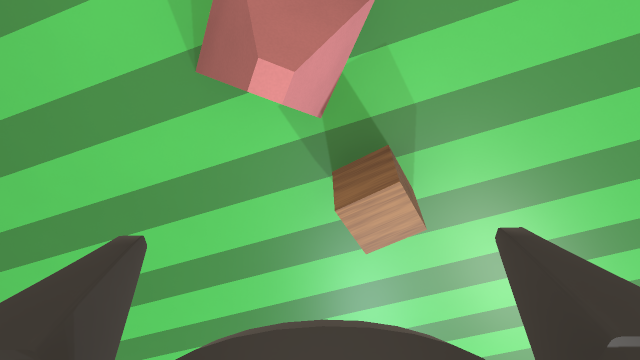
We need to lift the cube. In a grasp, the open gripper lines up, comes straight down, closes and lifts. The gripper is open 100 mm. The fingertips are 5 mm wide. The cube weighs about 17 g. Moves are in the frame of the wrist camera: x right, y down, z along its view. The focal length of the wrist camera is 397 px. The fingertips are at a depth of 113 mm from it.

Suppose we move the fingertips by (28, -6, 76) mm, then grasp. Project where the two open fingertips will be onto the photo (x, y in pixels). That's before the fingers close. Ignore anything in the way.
(273, 203) and (483, 199)

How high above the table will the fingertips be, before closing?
14 mm

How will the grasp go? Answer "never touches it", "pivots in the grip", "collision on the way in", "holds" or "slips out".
holds
